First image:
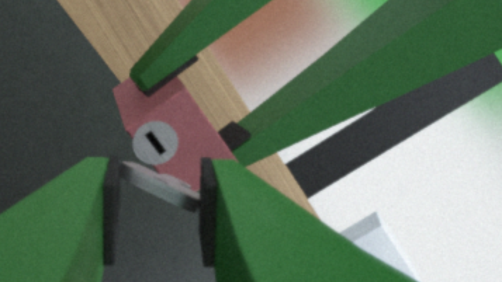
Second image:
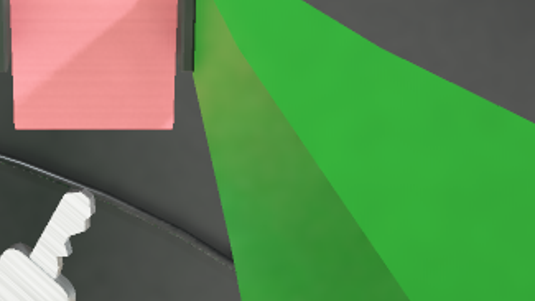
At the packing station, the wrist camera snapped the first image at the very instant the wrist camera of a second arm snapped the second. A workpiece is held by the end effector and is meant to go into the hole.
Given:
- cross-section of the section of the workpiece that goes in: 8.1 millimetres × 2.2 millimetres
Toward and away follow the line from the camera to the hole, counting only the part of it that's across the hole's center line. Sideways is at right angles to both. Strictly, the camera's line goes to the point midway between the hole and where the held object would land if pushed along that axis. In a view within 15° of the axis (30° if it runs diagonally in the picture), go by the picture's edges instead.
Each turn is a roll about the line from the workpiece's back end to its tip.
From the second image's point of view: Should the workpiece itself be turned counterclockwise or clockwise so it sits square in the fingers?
Clockwise
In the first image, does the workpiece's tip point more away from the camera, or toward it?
Away
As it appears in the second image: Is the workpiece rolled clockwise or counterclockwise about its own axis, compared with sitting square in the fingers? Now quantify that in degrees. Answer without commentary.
25° counterclockwise
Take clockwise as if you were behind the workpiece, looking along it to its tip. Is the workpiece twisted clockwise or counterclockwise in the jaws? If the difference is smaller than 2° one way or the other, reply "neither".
Clockwise
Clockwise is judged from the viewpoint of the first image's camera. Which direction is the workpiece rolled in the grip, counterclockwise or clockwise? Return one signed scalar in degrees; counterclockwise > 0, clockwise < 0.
-25
